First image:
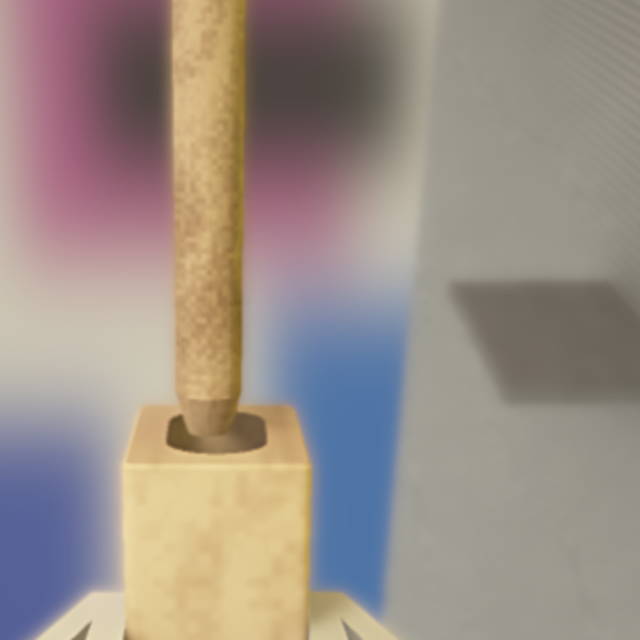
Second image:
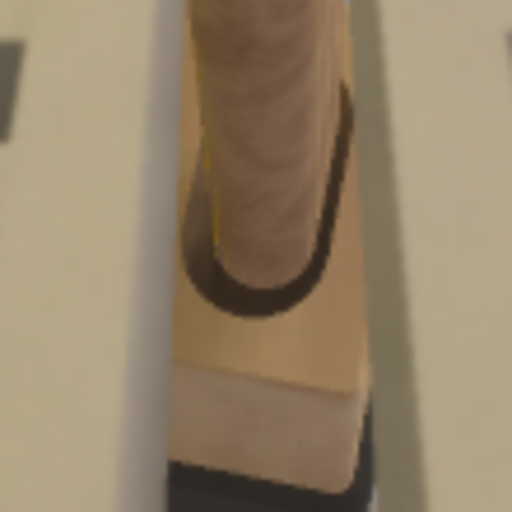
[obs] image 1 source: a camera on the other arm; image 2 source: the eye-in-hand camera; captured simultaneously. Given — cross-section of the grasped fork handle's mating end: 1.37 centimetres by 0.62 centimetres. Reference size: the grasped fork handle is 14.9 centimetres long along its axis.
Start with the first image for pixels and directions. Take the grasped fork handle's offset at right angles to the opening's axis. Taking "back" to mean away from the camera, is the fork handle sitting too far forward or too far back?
too far back
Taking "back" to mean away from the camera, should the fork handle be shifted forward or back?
forward
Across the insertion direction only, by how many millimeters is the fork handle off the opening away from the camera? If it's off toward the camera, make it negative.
+0.6 mm
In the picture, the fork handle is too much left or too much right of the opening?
Too much left
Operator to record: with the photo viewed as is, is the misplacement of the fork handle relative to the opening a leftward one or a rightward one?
Leftward
